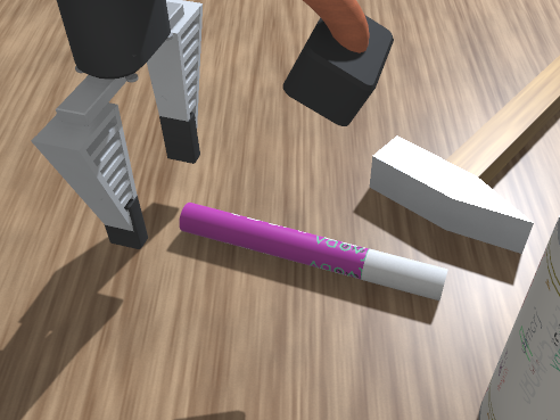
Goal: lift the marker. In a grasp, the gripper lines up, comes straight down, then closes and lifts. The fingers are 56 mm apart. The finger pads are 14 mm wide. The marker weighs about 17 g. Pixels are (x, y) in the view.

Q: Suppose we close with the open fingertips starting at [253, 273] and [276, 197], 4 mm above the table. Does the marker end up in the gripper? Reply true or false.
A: true
